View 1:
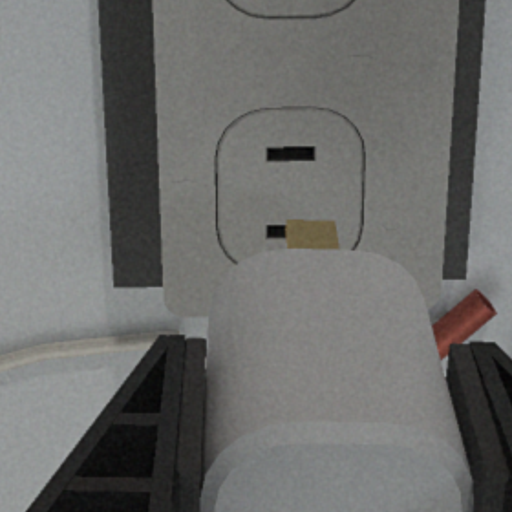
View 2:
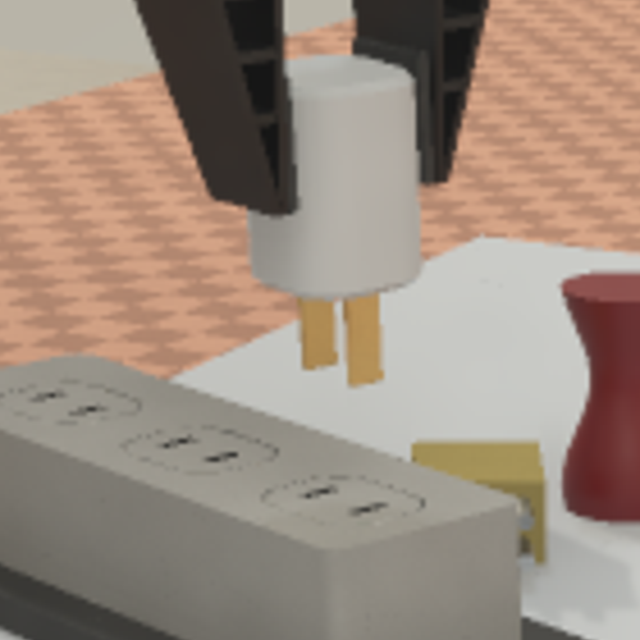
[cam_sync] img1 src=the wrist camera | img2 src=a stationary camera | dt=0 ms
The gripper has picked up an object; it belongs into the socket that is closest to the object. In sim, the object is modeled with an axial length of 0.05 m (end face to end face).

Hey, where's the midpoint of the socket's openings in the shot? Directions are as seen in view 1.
(290,193)
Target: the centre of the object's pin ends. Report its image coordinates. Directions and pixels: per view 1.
(307,266)
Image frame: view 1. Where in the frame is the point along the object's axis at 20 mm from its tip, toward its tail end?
(316,355)
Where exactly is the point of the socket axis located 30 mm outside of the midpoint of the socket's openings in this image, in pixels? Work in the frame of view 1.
(306,300)
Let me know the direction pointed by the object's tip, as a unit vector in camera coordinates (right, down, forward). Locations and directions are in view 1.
[-0.03, -0.38, 0.93]
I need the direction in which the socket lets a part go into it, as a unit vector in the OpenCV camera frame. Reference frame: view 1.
[-0.05, -0.36, 0.93]
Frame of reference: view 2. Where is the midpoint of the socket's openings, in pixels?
(343,500)
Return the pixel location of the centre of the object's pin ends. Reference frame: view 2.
(342,375)
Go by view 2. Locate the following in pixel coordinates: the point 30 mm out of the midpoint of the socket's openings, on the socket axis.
(335,325)
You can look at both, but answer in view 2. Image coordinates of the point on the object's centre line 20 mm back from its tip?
(335,256)
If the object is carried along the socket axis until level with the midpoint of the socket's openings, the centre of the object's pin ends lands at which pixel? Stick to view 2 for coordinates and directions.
(347,499)
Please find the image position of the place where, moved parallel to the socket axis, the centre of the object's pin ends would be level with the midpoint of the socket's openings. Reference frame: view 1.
(296,193)
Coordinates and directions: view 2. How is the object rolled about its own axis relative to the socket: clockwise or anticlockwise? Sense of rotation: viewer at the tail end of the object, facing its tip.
Clockwise
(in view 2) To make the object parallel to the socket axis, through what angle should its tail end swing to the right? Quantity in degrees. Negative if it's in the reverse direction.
1
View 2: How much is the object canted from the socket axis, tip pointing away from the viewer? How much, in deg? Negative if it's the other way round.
1
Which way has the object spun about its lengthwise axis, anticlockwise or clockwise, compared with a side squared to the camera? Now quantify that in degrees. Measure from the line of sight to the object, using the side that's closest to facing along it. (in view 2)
36 degrees anticlockwise
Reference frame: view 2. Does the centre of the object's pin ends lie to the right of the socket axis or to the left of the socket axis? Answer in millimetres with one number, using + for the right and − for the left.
0.8
